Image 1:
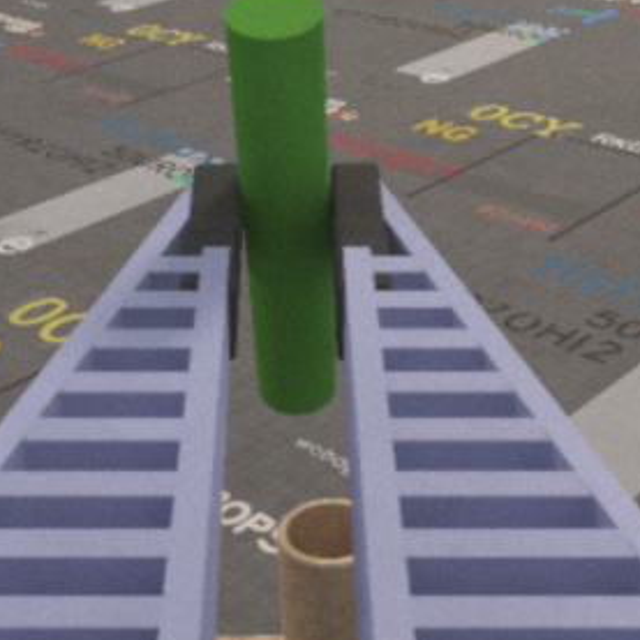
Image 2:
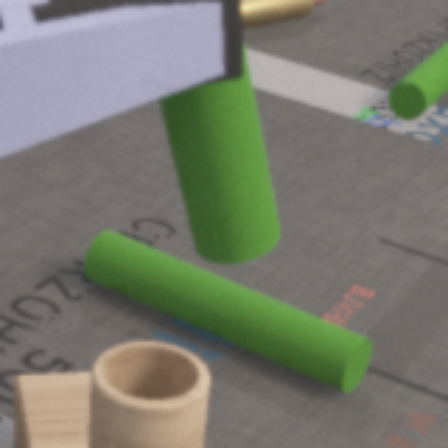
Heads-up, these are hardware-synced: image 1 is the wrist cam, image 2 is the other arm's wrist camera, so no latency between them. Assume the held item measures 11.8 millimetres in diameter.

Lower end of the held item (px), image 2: (237, 239)

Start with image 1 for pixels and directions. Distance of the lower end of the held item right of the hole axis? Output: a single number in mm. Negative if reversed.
-4

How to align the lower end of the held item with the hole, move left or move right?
Right
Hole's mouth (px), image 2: (151, 372)
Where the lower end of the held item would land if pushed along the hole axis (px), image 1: (303, 485)
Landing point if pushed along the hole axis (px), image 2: (224, 351)
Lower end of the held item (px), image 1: (297, 385)
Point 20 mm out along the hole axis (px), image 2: (161, 243)
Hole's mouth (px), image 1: (330, 530)

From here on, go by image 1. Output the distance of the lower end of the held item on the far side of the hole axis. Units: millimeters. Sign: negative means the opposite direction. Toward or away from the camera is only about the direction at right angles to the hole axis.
12

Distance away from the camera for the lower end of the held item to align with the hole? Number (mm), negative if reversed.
-12
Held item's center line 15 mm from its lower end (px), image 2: (216, 141)

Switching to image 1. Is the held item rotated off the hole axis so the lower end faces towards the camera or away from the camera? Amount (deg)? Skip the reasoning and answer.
17° away
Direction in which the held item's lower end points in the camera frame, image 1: [0.05, 0.75, 0.65]
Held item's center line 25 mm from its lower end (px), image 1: (289, 263)
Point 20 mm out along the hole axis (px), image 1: (324, 414)

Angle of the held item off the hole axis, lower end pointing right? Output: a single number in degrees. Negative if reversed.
0

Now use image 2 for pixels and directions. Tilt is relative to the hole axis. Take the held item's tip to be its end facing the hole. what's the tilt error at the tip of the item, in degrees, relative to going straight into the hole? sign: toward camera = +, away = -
-6°
